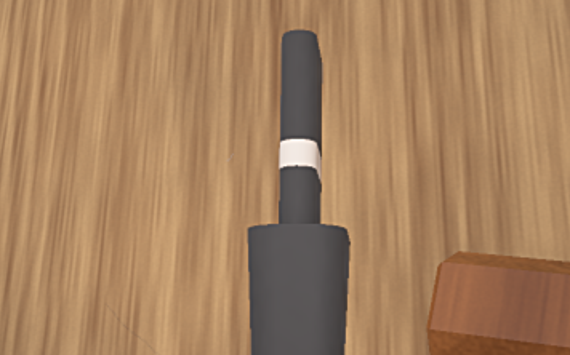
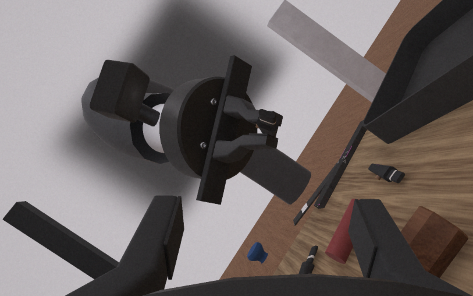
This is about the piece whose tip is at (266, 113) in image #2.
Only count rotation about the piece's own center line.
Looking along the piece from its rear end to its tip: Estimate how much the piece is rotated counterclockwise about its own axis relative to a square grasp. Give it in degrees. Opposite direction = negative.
9

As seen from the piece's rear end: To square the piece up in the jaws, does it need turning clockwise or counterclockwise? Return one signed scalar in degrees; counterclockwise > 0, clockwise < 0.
-9

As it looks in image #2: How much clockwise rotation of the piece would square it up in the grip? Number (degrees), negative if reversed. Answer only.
-9
